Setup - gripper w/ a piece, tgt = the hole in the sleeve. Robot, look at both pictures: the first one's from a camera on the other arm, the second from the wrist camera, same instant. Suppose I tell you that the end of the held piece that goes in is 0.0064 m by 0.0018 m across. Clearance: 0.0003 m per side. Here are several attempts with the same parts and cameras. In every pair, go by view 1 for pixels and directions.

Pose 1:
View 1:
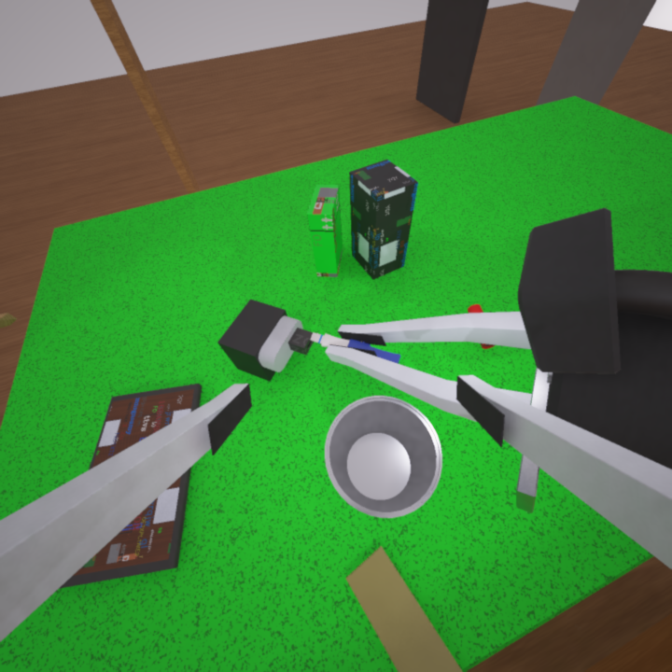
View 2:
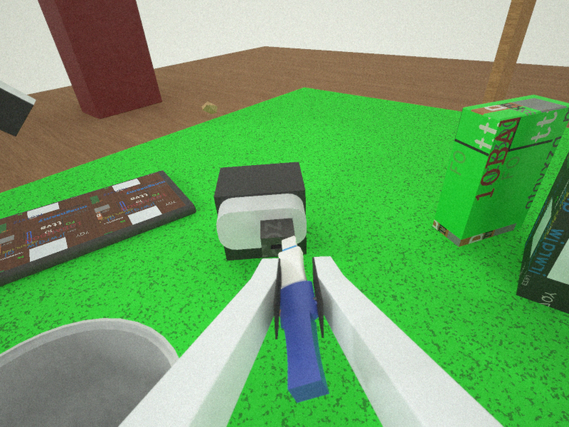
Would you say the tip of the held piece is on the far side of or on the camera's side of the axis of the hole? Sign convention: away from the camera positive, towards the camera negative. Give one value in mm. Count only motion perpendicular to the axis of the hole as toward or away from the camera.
-1.1

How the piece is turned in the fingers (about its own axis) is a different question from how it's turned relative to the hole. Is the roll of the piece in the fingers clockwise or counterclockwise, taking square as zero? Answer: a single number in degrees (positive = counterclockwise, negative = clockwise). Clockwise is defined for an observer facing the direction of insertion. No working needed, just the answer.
18.7

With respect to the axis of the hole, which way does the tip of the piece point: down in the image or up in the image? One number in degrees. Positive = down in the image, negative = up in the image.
1.7

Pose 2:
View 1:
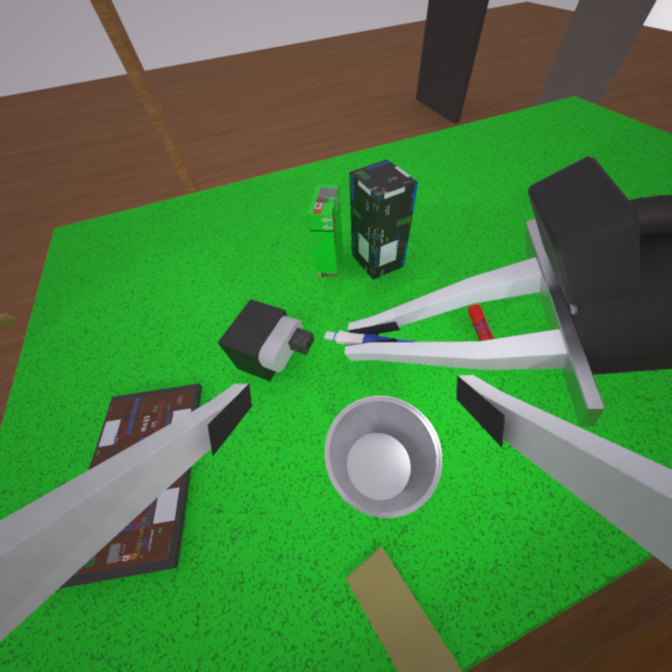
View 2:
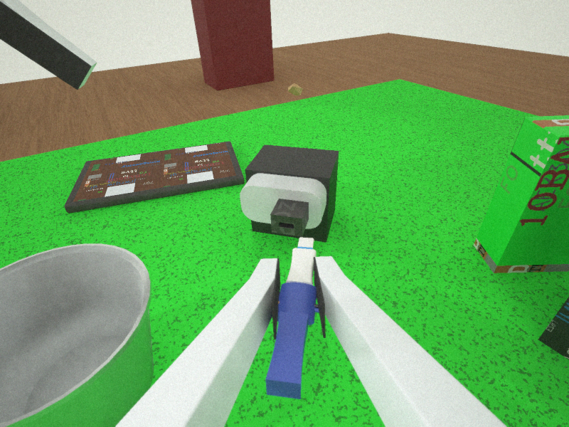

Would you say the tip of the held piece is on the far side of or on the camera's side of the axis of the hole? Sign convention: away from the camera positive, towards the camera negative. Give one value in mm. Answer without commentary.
5.0

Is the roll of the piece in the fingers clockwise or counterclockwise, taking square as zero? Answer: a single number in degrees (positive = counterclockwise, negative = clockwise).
-2.1

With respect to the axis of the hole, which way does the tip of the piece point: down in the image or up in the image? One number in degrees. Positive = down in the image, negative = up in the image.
8.7

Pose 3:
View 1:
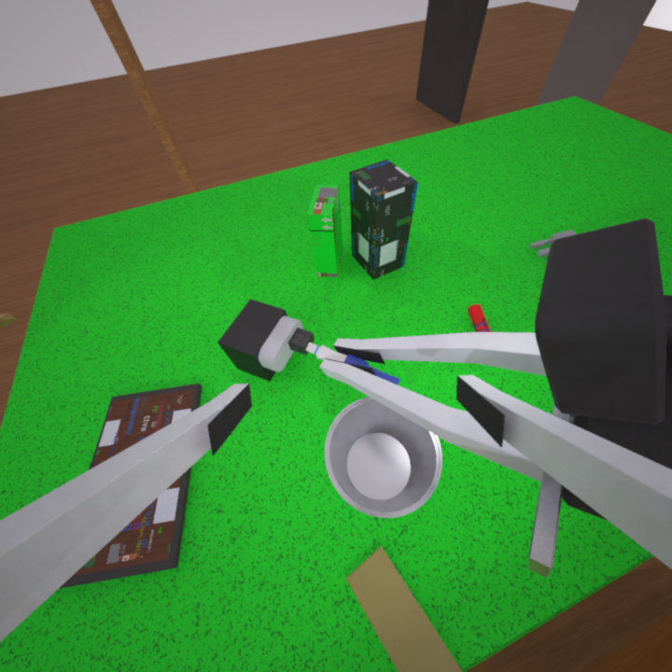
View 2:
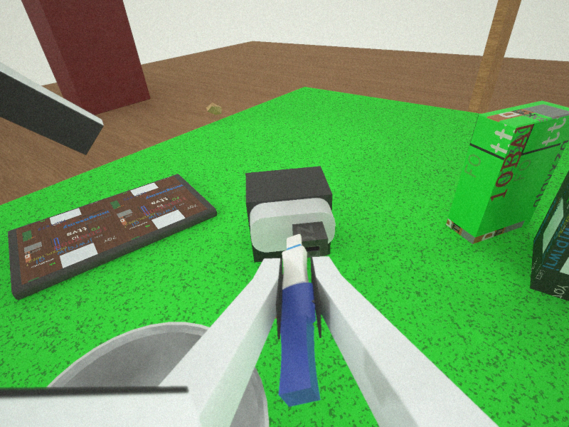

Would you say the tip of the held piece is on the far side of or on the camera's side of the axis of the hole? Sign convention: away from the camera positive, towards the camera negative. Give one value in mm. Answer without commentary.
-14.9

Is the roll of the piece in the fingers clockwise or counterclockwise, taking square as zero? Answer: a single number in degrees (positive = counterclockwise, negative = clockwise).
21.1

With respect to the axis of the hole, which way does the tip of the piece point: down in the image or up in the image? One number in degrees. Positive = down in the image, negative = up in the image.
-4.6
